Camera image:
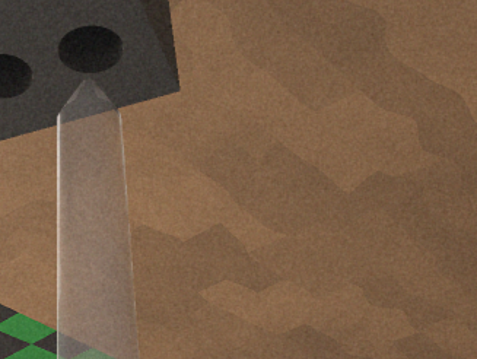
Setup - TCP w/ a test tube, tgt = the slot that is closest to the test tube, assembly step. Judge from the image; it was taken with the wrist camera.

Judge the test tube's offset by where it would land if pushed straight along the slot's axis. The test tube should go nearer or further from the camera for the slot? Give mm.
Nearer, 0.8 mm.

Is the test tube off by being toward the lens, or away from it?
Away from the lens, 0.8 mm.

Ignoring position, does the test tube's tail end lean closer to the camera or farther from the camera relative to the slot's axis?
Closer

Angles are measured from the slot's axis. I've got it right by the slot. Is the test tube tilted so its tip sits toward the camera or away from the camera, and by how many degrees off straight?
Tip away from the camera, 7.8°
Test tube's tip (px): (88, 85)
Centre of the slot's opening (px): (90, 50)
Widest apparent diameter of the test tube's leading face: 15 px
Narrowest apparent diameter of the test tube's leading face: 12 px
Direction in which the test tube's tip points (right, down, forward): [-0.01, -0.70, 0.72]
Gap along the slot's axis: 8.6 mm
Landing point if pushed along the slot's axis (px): (86, 53)
